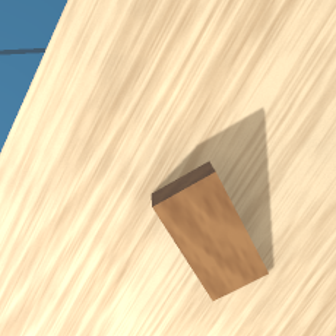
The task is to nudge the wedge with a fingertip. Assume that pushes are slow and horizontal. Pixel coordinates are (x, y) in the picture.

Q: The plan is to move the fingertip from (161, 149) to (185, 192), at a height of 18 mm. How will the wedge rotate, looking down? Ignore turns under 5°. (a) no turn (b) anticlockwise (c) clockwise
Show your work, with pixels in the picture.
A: In the picture, it goes mostly down.
The center of mass is at (204, 224). Projected to the push's height, it's at (206, 230).
The push's line passes through the center of mass.
Pushing down, through the center of mass, slides it with almost no turn.
Answer: a
